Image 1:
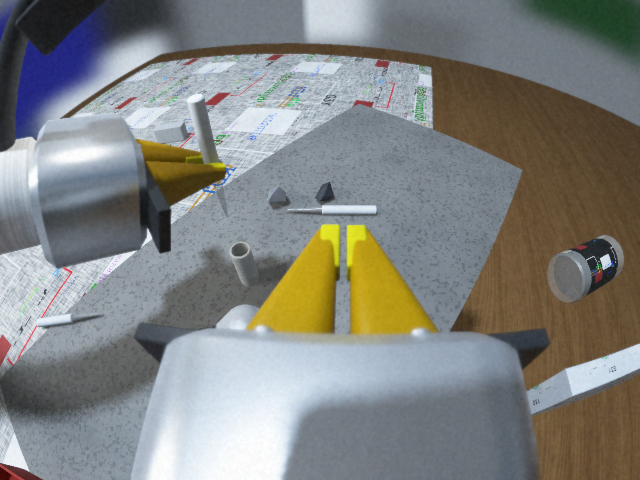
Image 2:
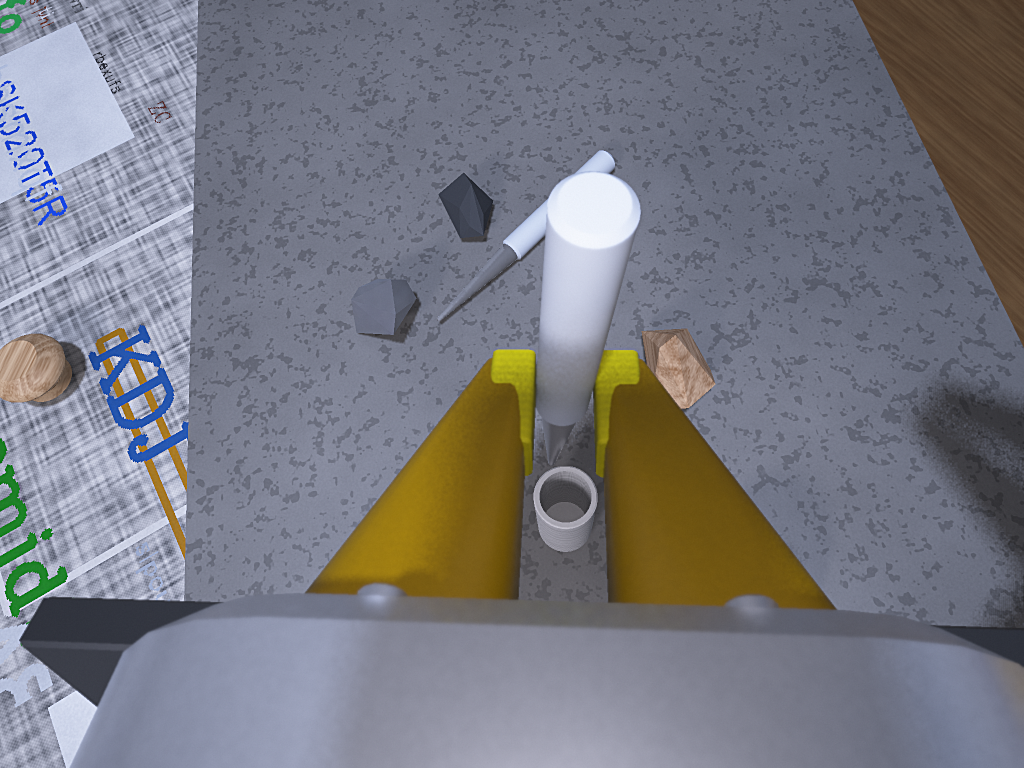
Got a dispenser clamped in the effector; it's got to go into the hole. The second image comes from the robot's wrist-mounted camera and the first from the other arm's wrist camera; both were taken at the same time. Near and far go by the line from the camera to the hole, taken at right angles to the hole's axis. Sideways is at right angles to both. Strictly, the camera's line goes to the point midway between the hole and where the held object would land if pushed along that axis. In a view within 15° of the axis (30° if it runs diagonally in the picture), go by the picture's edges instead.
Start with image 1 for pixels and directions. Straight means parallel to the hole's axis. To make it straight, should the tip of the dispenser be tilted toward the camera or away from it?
The tip should be tilted 3° toward the camera.
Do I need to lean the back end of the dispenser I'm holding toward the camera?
No.
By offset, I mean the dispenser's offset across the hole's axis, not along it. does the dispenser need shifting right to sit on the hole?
yes
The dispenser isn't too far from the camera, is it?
Yes, it is.
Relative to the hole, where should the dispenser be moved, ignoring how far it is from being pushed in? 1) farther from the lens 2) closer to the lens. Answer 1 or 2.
2
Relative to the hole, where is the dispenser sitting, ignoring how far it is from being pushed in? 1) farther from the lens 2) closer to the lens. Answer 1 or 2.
1
